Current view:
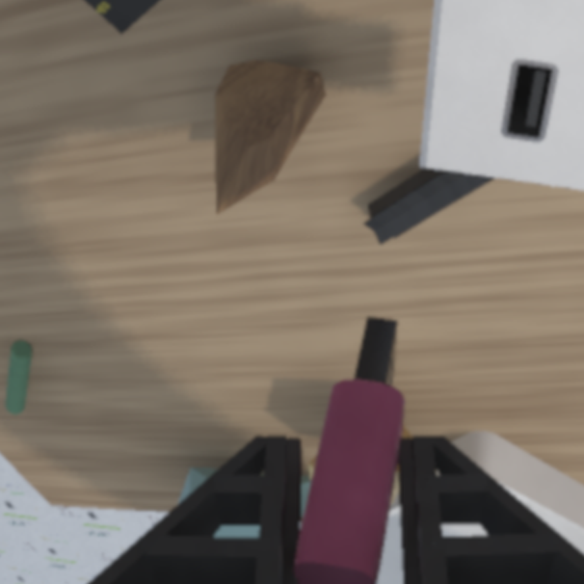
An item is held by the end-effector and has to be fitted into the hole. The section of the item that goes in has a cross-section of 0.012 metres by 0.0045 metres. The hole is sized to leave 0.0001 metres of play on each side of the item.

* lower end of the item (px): (381, 342)
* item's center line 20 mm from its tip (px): (359, 457)
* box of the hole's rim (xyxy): [506, 63, 553, 138]
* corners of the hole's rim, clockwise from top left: (517, 63), (553, 68), (539, 138), (506, 133)
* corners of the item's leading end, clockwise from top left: (367, 314), (398, 319), (395, 368), (366, 364)
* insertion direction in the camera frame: [0.11, -0.74, 0.66]
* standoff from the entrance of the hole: 19.5 mm
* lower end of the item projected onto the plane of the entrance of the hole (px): (400, 248)
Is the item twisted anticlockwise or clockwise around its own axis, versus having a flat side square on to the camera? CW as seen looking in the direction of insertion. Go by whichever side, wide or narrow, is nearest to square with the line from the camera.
anticlockwise
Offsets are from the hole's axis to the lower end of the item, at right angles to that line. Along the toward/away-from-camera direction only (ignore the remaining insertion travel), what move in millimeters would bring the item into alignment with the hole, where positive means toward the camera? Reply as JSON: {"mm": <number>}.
{"mm": 33.0}
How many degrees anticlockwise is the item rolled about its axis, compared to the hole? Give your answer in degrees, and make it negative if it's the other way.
+1
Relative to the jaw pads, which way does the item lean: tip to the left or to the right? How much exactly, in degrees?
right, 10°
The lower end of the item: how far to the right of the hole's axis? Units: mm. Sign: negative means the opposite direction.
-15.6
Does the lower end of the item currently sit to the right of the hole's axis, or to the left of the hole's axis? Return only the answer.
left
